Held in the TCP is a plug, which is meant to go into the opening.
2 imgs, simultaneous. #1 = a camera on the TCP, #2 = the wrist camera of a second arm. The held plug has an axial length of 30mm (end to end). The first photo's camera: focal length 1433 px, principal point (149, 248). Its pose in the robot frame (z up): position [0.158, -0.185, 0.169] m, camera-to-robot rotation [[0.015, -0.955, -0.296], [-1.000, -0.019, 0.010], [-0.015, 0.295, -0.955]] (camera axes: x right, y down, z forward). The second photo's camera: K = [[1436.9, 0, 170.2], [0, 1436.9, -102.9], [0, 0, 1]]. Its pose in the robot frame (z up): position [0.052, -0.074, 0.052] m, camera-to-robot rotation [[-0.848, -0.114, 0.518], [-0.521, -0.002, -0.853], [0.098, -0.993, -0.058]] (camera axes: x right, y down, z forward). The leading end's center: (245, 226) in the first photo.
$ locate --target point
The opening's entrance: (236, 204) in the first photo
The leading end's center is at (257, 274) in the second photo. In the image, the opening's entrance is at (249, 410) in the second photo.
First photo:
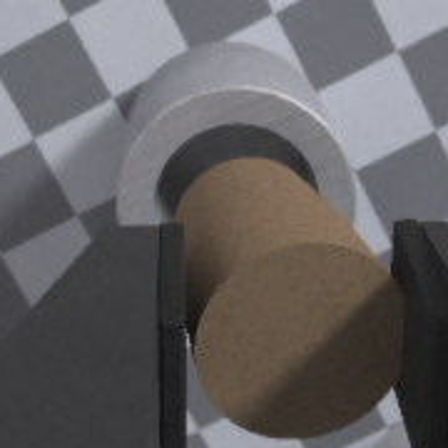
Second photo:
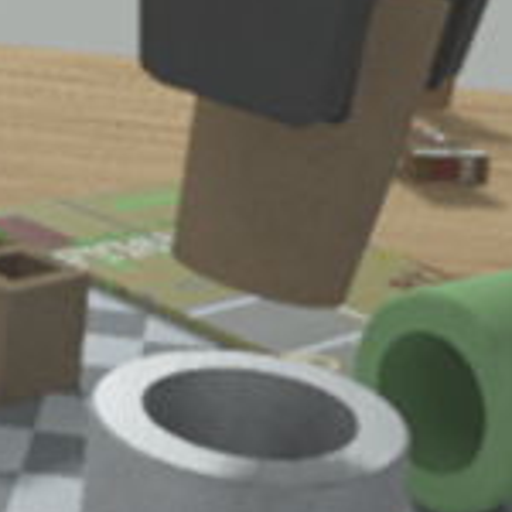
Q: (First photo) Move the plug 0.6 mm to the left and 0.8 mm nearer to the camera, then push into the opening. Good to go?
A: Not yet. That move goes the wrong way. Tilt the plug's back end 7° to the left and 8° nearer to the camera, pivoting on its leading end. Shift the plug 0.6 mm to the left and 0.8 mm further from the camera. Then slide it straight in.
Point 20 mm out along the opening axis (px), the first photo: (244, 252)
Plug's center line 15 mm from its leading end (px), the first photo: (272, 280)
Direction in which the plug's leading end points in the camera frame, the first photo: [-0.13, -0.40, 0.91]
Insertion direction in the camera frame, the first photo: [0.02, -0.30, 0.96]
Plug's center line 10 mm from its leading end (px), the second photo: (285, 172)
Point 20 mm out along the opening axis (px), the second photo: (271, 202)
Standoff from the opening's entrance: 12.7 mm
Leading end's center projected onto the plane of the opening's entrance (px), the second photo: (243, 406)
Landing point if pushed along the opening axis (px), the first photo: (240, 197)
